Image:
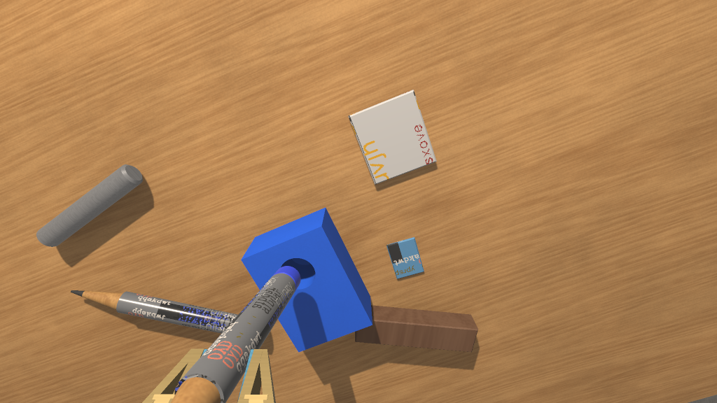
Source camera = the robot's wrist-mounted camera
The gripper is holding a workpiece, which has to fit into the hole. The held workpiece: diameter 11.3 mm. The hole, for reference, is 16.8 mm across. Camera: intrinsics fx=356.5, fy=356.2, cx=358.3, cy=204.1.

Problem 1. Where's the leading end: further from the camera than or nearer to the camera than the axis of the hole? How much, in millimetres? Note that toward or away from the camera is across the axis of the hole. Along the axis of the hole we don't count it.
nearer, 4.0 mm
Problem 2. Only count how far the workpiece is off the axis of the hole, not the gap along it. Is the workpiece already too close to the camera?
Yes
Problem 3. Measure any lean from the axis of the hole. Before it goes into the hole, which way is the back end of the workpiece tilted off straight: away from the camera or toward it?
The back end is tilted 9° toward the camera.
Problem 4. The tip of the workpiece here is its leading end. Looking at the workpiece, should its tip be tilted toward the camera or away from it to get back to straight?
toward
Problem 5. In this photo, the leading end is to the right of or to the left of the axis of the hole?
left
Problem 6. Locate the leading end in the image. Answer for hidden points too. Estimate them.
(288, 277)
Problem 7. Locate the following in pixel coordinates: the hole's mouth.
(297, 273)
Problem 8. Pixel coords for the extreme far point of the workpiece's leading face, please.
(285, 287)
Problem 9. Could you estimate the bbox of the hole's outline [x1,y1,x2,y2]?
[279, 258, 315, 289]
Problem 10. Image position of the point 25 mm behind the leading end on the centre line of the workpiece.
(270, 301)
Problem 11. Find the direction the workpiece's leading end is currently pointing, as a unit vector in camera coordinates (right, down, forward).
[0.06, -0.14, 0.99]
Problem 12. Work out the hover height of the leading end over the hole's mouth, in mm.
11.4 mm
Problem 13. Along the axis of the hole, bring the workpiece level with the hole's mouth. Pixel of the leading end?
(292, 264)
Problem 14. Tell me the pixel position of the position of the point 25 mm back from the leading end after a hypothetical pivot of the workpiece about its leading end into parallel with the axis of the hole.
(276, 313)
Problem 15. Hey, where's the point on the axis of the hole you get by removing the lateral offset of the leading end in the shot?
(293, 287)
